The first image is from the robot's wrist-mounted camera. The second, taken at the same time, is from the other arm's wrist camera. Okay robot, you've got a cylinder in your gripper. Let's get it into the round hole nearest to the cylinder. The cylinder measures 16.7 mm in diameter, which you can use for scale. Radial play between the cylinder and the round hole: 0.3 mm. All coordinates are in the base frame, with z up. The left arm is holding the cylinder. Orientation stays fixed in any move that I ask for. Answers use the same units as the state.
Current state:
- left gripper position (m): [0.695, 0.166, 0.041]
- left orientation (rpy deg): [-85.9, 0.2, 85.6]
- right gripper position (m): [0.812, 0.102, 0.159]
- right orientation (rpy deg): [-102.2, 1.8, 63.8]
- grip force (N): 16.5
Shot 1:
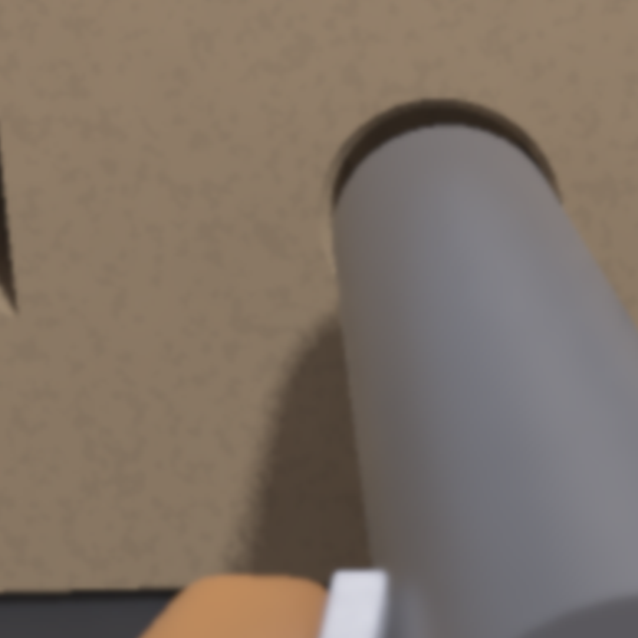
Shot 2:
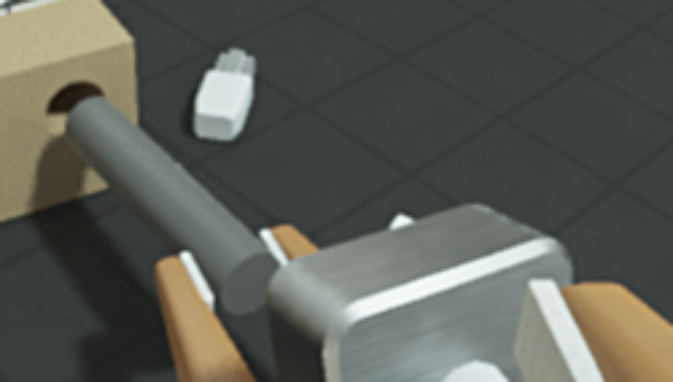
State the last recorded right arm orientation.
[-102.2, 1.8, 63.8]
